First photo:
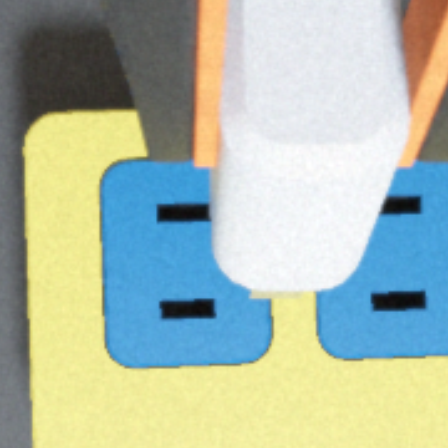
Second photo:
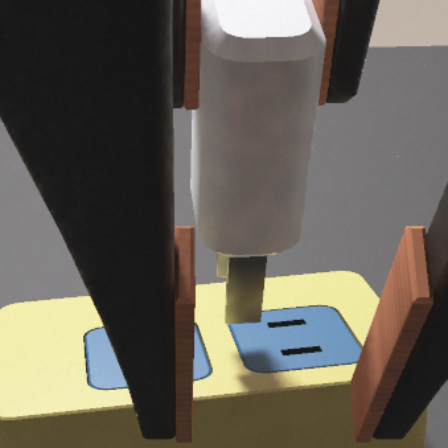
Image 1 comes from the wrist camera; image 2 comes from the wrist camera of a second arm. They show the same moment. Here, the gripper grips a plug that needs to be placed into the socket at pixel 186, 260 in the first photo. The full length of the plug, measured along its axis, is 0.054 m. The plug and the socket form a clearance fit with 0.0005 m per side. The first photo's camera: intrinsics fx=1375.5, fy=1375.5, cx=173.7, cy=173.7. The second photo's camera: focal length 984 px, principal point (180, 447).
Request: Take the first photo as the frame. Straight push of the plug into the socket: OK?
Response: No. Swing the plug's tail end 2 degrees to the right and 19 degrees toward the bottom of the picture, pivoting on its tip. Roll it 3 degrees anticlockwise, as seen from its tail end. Shift the plug 10.5 mm to the left and 2.0 mm toward the bottom of the picture. Then push it straight in.
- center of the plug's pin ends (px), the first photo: (273, 245)
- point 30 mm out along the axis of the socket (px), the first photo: (200, 262)
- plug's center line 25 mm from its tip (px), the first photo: (289, 168)
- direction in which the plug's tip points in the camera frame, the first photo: [0.00, 0.38, 0.92]
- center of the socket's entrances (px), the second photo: (293, 336)
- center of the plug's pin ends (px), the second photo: (237, 298)
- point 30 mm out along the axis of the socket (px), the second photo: (293, 176)
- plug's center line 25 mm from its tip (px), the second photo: (246, 179)
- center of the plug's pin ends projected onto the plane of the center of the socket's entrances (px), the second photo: (239, 346)
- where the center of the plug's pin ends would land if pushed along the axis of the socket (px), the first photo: (265, 245)
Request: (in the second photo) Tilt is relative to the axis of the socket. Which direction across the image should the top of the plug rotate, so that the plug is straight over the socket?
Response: Left
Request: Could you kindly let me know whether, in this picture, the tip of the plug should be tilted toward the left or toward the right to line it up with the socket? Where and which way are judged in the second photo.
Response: The tip should be tilted toward the right.
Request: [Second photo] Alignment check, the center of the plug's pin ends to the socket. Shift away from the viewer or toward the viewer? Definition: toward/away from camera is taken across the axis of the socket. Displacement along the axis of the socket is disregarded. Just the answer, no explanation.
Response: away
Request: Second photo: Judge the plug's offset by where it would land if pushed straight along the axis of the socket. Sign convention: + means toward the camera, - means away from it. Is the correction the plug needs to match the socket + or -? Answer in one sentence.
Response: The correction is -.
